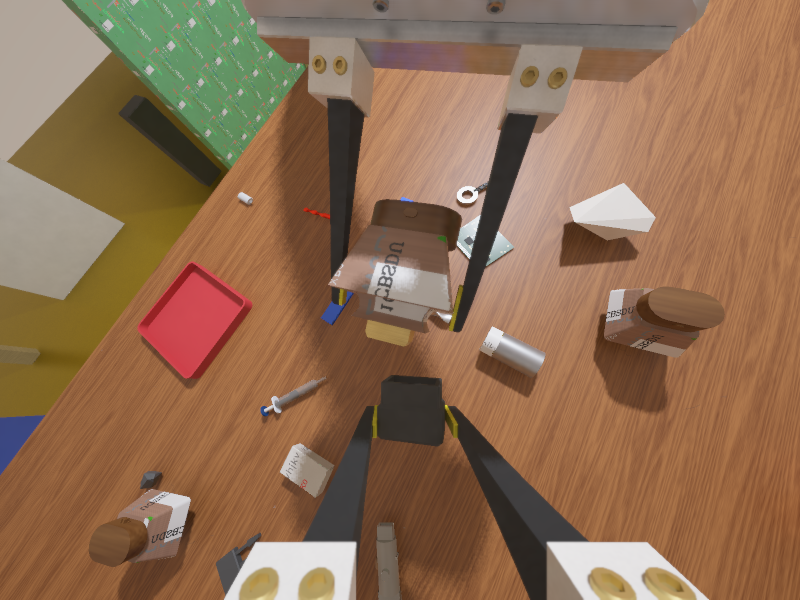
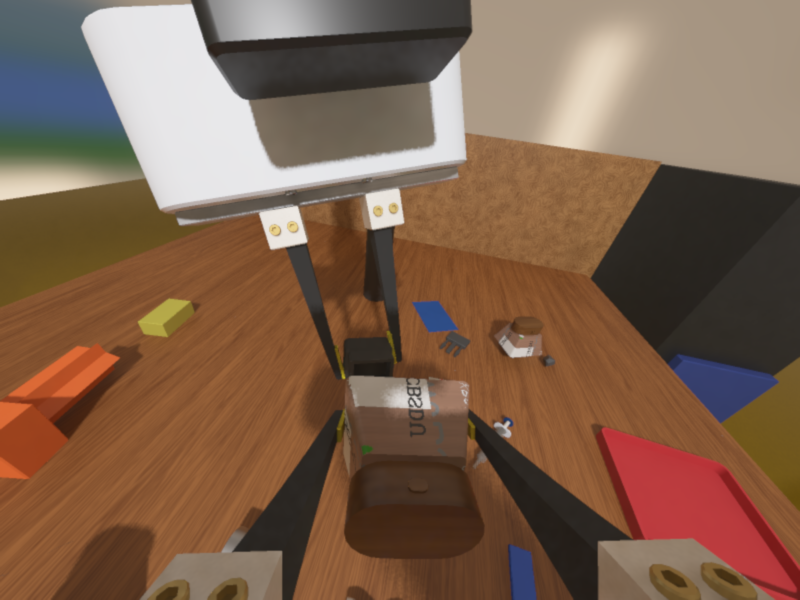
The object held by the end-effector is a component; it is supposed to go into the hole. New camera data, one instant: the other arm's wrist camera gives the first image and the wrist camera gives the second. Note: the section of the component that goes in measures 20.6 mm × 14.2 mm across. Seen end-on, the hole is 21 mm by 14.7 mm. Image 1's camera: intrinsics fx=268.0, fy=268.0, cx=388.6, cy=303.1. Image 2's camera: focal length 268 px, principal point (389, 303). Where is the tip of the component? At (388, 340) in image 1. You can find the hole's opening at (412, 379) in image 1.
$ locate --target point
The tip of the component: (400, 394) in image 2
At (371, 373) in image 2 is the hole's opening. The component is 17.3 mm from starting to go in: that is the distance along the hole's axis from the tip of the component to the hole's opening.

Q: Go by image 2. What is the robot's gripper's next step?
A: Swing the component's rear end 11.0° right and 5.0° away from the camera, pivoting on its tip. Move the component 11 mm left and 5 mm towards the camera. Then slide it straight in.
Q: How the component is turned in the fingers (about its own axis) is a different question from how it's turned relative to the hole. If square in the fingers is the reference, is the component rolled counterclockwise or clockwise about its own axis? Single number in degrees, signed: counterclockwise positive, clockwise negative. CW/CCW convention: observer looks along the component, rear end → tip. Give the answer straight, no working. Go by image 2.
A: -4.0
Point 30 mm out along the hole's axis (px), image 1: (413, 314)
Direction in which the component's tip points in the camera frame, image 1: [-0.22, 0.98, -0.02]
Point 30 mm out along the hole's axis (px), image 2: (383, 412)
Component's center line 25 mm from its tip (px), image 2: (404, 432)
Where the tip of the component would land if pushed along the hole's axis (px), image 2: (392, 374)
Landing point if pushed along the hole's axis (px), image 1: (387, 377)
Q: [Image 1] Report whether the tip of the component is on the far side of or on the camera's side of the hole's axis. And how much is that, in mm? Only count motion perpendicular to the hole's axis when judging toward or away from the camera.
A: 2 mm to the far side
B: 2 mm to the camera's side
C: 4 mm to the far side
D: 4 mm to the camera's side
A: C
